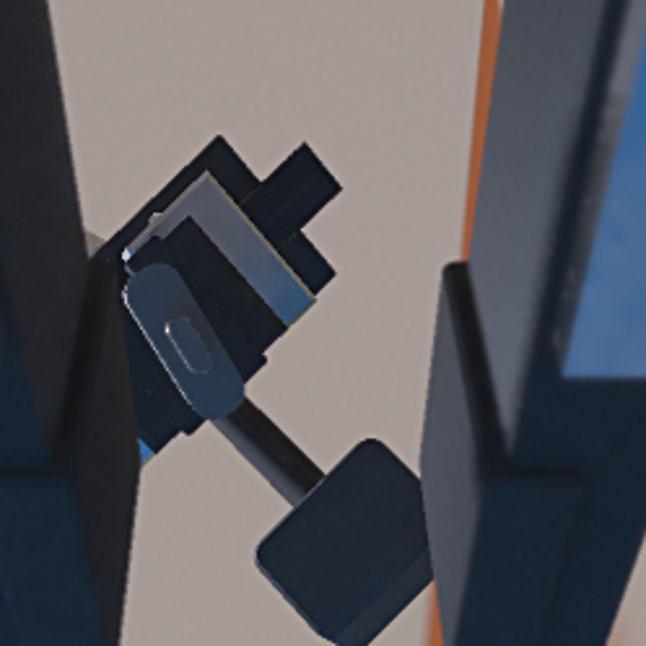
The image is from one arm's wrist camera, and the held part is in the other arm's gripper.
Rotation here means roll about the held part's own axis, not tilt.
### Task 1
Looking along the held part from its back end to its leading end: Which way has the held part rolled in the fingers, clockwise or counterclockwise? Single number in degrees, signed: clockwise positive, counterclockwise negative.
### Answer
-11
